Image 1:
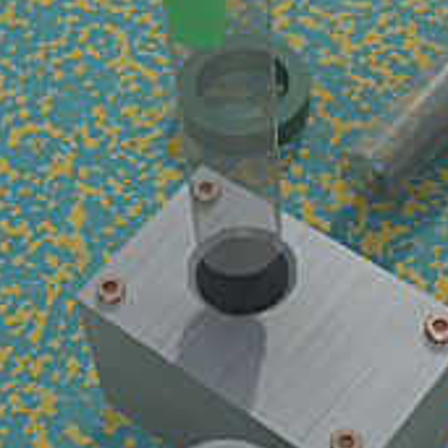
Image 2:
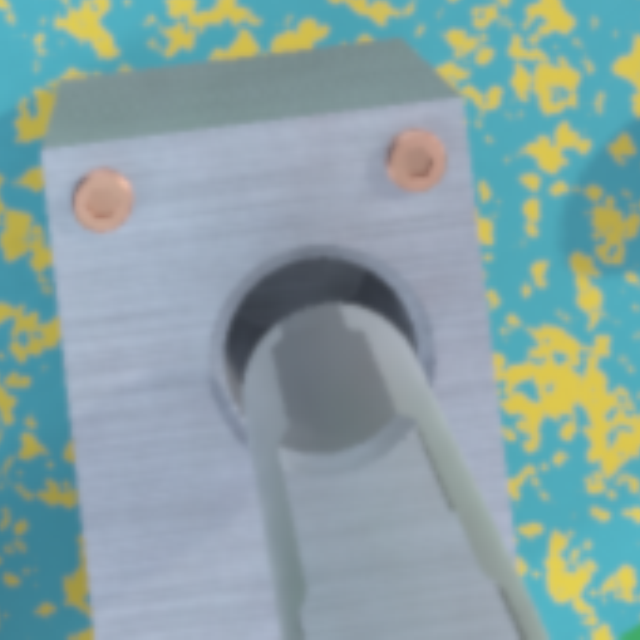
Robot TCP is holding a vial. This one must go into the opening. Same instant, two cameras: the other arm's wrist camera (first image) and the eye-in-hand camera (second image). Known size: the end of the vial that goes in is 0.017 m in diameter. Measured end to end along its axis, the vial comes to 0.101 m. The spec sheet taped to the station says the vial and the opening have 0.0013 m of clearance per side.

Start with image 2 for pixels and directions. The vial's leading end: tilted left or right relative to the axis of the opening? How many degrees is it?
0 deg

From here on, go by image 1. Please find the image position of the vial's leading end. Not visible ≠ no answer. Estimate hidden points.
[239, 242]

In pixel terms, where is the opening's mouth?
[242, 270]

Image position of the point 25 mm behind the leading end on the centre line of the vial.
[232, 164]

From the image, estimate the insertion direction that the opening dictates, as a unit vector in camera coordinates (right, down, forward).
[0.12, 0.57, 0.81]

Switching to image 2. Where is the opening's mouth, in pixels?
[322, 359]

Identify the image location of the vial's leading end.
[332, 391]

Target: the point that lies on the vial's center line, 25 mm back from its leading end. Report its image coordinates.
[362, 488]

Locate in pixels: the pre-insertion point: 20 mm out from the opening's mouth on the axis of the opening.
[342, 426]

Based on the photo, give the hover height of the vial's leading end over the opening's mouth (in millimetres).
10

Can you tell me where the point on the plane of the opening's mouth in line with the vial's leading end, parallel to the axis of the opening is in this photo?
[322, 359]

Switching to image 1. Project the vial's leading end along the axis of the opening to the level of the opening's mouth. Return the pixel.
[242, 270]
